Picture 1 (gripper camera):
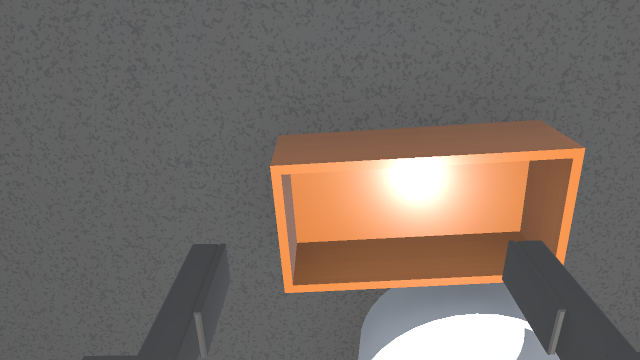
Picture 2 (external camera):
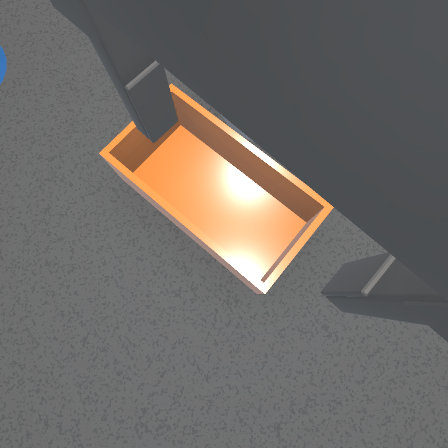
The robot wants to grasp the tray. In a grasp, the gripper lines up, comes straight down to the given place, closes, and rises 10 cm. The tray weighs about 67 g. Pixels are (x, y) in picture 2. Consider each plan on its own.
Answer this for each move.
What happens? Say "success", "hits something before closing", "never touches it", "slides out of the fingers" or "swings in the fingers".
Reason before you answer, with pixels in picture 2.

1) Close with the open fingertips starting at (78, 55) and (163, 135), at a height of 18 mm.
Way in: clear.
The fingers overlap it by 21 mm from their tips.
Width at the pads: 4 mm
Once gripped, the pads press on it head-on.
Weight: about 67 g
Center of mass: (215, 193), 60 mm horizontally from the middle of where it's gripped
The pads can hold that.
Answer: success

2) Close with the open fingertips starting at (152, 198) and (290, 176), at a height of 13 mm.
Way in: a finger hits the tray at (141, 189).
Answer: hits something before closing

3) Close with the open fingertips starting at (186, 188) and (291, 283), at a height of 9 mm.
Way in: clear.
The fingers overlap it by 30 mm from their tips.
Width at the pads: 3 mm
Once gripped, the pads press on it head-on.
Weight: about 67 g
Center of mass: (215, 193), 61 mm horizontally from the middle of where it's gripped
The pads can hold that.
Answer: success

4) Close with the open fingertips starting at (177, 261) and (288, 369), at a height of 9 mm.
Way in: clear.
Between the pads: nothing. They close 10 mm to the side of it.
Answer: never touches it

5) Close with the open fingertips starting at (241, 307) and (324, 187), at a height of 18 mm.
Way in: clear.
The fingers overlap it by 21 mm from their tips.
Width at the pads: 62 mm
Once gripped, the pads press on it head-on.
Weight: about 67 g
Center of mass: (215, 193), 58 mm horizontally from the middle of where it's gripped
The pads can hold that.
Answer: success

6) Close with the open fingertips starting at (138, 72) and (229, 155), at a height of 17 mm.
Way in: a finger hits the tray at (231, 136).
Answer: hits something before closing

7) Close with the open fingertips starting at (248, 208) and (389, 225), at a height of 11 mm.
Way in: clear.
The fingers overlap it by 28 mm from their tips.
Width at the pads: 11 mm
Once gripped, the pads press on it about 15° from head-on.
Weight: about 67 g
Center of mass: (215, 193), 60 mm horizontally from the middle of where it's gripped
The pads can hold that.
Answer: success

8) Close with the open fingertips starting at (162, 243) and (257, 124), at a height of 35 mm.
Way in: a finger hits the pan at (249, 109).
Answer: hits something before closing
